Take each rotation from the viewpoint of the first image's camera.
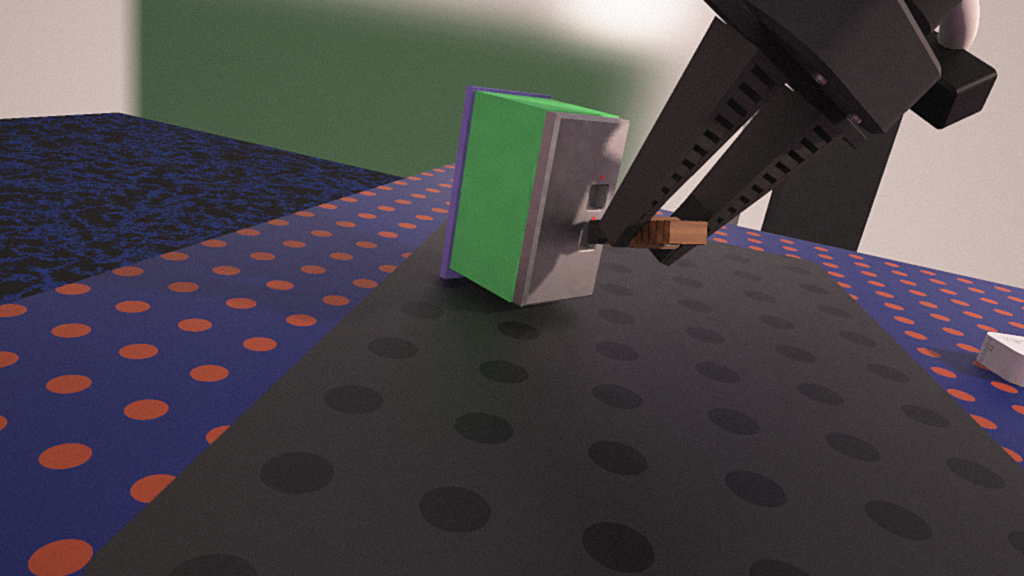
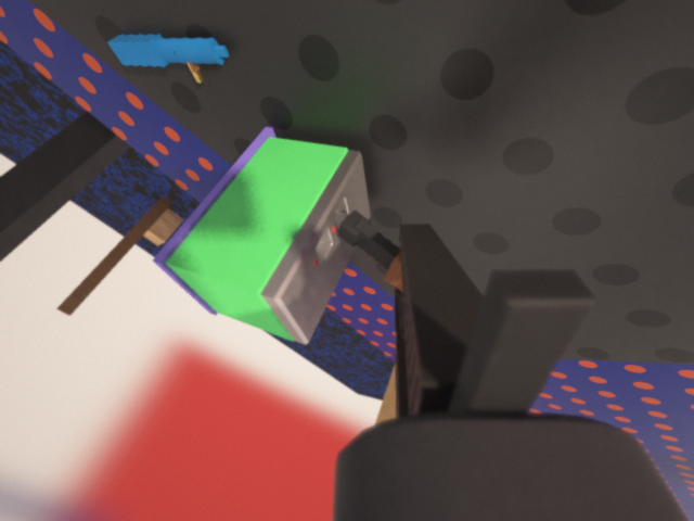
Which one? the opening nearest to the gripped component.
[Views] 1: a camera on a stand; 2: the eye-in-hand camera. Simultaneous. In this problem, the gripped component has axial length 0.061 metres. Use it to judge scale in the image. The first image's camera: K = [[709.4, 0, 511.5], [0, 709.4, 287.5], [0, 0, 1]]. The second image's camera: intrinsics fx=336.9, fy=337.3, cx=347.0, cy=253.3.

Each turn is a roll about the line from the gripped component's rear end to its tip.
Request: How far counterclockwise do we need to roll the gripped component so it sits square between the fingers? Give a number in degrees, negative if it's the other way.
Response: -14
